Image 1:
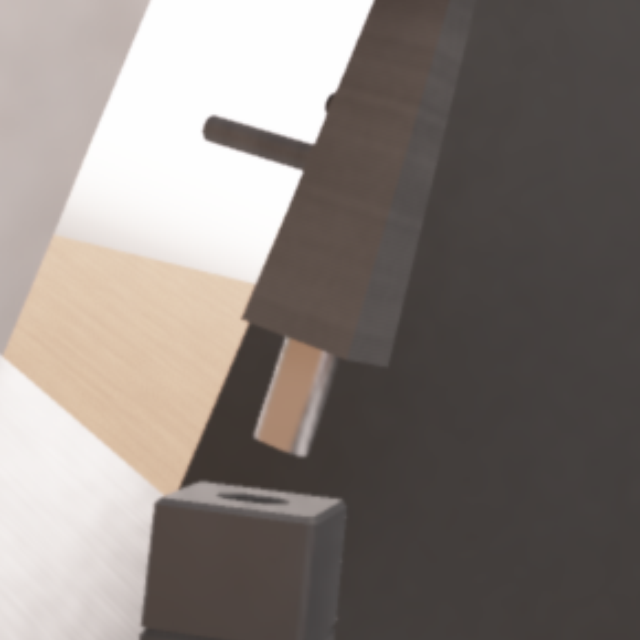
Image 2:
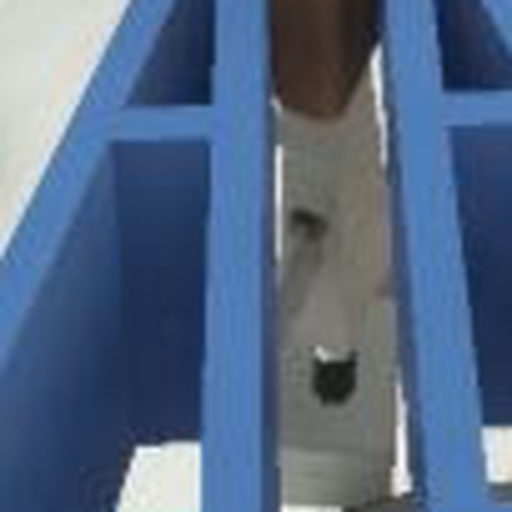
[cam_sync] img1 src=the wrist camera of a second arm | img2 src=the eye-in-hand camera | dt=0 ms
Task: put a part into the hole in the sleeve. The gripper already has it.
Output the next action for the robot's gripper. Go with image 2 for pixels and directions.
Tilt the part's tail end 13 degrees down in the image, pivoting on its tip. Roll it 19 degrees counterclockwise, as seen from its tail end. Move the part 2 mm down in the image. Then guide it straight in.
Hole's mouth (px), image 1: (253, 498)
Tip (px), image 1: (280, 446)
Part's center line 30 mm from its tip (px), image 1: (416, 28)
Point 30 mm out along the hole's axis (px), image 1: (298, 62)
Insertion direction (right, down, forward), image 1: [-0.09, 0.99, -0.10]
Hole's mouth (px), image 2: (334, 370)
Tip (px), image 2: (338, 337)
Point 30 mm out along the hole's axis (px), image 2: (327, 262)
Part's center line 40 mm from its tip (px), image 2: (325, 35)
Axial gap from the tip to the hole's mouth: 4 mm
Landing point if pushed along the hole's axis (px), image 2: (338, 349)
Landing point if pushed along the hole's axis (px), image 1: (275, 501)
